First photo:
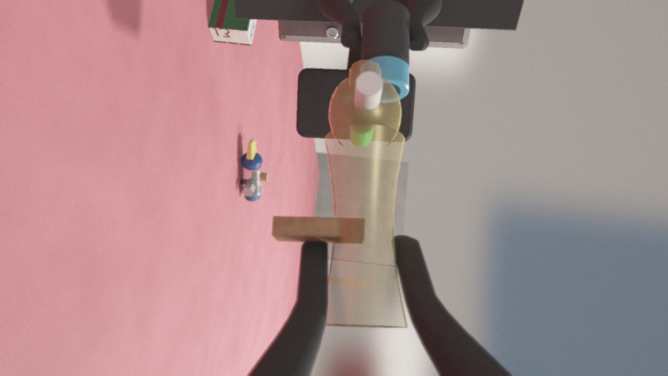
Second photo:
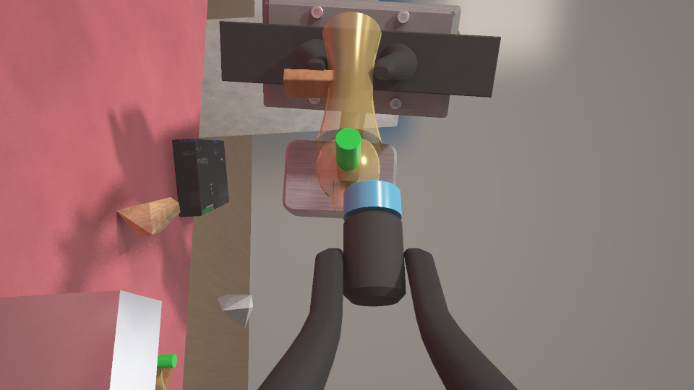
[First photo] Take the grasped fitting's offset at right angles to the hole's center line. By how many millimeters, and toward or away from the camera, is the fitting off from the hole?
11.3 mm toward the camera.

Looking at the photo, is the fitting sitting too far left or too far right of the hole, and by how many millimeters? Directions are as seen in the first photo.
Too far left, 4.7 mm

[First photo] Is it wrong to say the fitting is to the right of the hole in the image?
Yes

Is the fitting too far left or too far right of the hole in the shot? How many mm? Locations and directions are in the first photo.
Left, 4.7 mm
